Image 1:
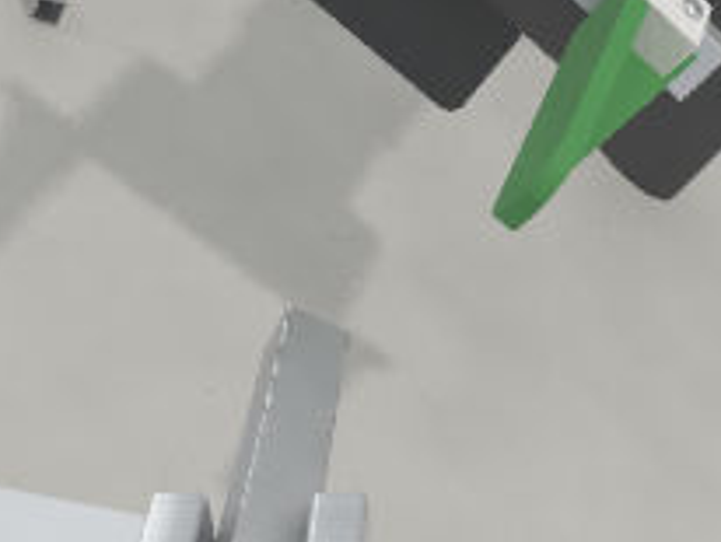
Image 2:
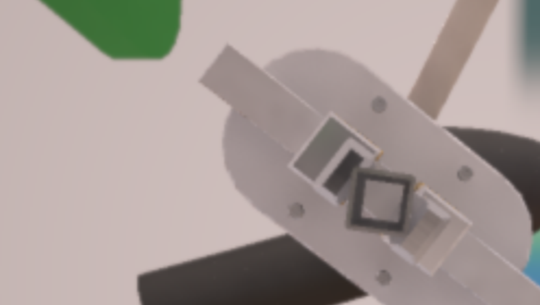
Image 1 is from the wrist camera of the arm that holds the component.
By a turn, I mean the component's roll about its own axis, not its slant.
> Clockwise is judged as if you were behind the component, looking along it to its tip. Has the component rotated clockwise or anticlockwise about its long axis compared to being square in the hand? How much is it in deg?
Clockwise, 29.7°

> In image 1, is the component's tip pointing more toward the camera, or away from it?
Away
